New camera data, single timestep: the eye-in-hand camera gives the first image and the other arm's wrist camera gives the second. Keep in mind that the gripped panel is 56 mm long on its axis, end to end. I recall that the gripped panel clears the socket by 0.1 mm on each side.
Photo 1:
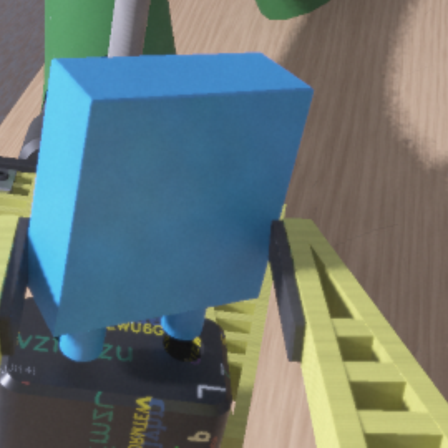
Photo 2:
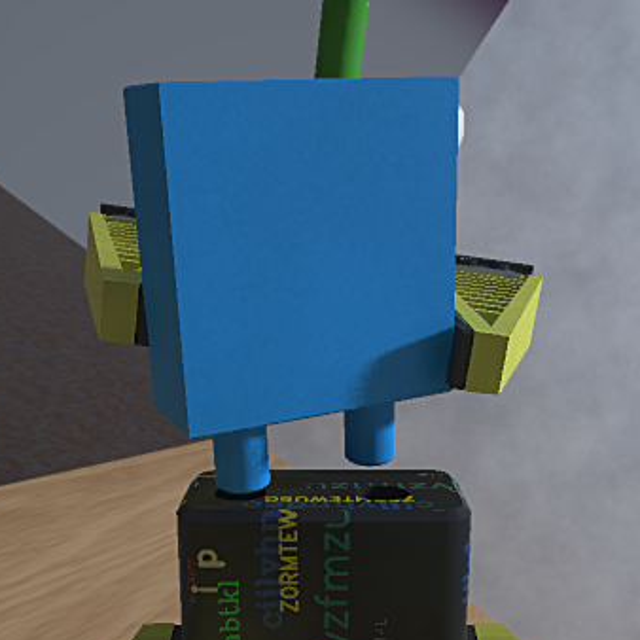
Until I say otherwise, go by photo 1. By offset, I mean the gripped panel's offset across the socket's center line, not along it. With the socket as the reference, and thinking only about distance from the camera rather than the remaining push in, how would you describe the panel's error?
Closer to the camera than the target
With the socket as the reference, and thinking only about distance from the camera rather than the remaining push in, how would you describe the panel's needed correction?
Further from the camera
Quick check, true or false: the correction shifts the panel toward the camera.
False
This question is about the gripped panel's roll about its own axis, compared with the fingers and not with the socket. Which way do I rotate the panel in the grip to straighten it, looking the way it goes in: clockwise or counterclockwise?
clockwise
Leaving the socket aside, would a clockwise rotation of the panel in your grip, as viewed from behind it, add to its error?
No
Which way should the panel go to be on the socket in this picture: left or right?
left
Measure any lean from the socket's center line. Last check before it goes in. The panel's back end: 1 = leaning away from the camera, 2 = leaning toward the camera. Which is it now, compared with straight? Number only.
1
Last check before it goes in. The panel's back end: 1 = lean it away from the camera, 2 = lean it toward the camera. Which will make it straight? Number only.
2
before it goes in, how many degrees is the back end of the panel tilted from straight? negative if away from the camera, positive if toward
-6.2°
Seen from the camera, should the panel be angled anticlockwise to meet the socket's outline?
No
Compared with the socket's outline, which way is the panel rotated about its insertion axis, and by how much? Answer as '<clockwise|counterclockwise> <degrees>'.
counterclockwise 26.3
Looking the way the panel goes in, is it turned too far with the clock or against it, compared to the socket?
Against it
